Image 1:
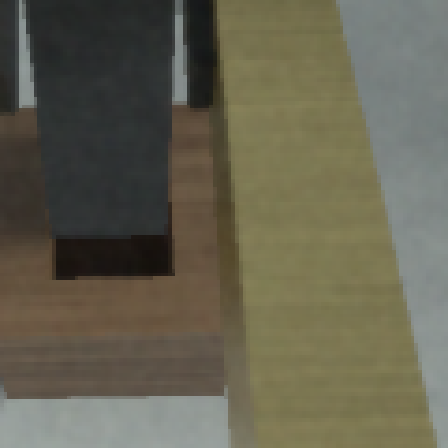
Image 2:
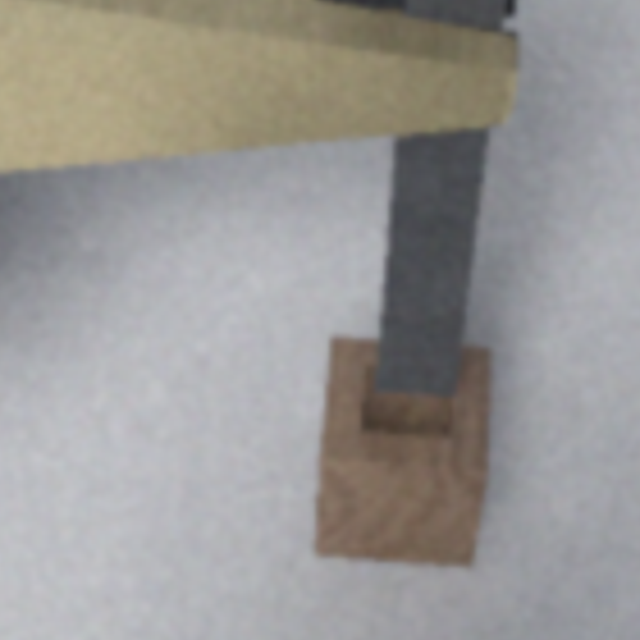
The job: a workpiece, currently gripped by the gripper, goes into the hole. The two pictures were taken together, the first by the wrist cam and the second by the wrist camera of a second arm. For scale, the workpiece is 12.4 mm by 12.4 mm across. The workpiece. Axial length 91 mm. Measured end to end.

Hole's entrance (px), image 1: (109, 214)
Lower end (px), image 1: (107, 179)
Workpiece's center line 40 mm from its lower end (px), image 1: (101, 12)
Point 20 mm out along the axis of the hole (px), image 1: (106, 144)
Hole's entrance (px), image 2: (407, 401)
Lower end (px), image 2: (416, 365)
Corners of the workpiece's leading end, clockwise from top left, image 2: (378, 333), (458, 339), (455, 397), (374, 391)
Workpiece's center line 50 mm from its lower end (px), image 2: (443, 107)
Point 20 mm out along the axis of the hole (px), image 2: (416, 310)
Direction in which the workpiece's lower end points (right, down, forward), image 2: [0.00, 0.60, 0.80]
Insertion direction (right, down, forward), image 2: [0.00, 0.60, 0.80]
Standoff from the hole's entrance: 8.2 mm
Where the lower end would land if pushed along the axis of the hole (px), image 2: (412, 401)
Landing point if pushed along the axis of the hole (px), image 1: (108, 207)

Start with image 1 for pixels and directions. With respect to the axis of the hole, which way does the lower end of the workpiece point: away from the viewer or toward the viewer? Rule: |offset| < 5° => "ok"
ok

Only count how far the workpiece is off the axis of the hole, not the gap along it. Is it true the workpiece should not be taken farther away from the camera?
Yes
